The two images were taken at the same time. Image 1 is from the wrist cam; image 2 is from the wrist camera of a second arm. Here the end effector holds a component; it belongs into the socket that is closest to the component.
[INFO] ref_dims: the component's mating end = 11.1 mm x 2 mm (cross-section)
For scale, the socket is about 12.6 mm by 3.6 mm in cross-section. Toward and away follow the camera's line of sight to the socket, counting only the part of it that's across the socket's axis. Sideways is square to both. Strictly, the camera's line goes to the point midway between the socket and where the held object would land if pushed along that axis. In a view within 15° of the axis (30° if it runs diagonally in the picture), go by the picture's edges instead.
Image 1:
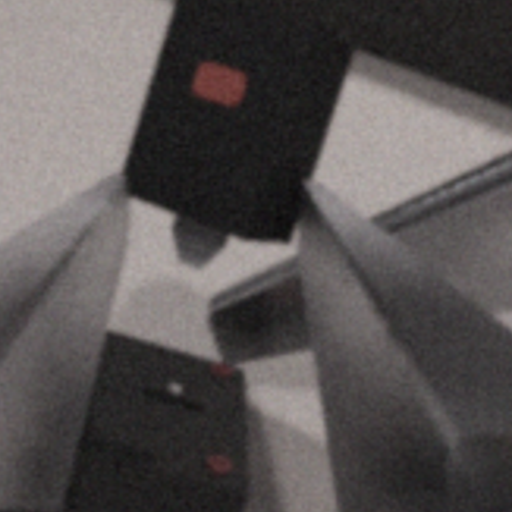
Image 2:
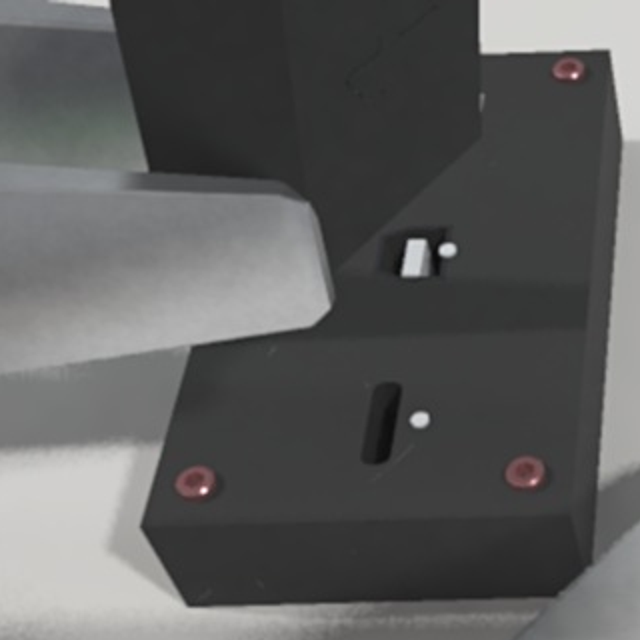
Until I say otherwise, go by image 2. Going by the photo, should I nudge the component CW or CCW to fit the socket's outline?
Nudge it 30° CCW.
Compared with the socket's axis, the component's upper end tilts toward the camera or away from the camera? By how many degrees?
Toward, 5°
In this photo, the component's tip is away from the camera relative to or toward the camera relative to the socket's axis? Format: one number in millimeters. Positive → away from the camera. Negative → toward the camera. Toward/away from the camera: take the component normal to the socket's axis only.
5
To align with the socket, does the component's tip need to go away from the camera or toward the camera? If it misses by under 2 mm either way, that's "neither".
Toward
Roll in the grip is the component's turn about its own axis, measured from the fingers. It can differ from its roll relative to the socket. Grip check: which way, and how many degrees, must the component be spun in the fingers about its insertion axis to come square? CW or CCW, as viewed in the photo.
CCW 27°
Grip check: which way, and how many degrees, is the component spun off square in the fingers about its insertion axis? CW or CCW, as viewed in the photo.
CW 27°
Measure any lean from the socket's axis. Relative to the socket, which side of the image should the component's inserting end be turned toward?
Right
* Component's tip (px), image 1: [188, 266]
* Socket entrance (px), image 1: [174, 400]
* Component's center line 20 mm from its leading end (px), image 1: [223, 160]
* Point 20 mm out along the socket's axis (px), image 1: [205, 304]
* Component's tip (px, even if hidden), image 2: [331, 230]
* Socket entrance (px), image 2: [381, 422]
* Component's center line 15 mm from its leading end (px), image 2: [318, 121]
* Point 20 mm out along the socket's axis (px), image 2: [339, 304]
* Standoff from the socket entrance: 26 mm
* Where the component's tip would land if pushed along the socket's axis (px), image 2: [387, 390]
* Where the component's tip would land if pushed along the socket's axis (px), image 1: [148, 393]
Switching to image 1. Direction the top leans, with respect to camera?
Away from the camera.
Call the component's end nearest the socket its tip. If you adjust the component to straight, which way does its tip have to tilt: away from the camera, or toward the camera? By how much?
Away from the camera, 10 degrees
